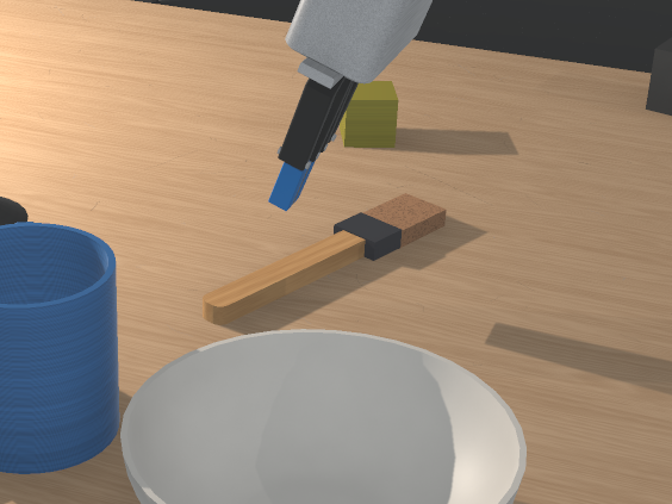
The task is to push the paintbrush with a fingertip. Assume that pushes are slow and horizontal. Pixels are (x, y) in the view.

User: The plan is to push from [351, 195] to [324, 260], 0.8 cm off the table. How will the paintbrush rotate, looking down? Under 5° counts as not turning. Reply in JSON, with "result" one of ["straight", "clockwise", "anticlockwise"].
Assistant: {"result": "straight"}
